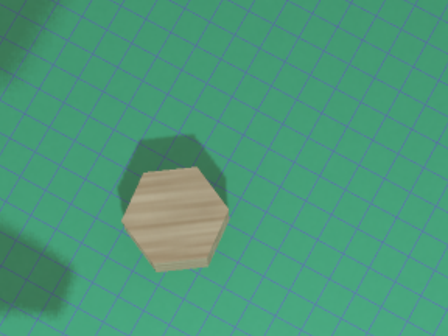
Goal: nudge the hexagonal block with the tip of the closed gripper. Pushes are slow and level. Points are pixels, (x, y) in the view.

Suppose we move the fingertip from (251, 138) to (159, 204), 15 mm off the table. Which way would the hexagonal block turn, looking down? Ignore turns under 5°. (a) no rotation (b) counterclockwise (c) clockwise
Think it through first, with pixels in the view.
In the view, it goes mostly left.
The center of mass is at (176, 220).
The push's line passes above the center of mass.
Pushing left, above the center of mass, turns it counterclockwise.
Answer: b
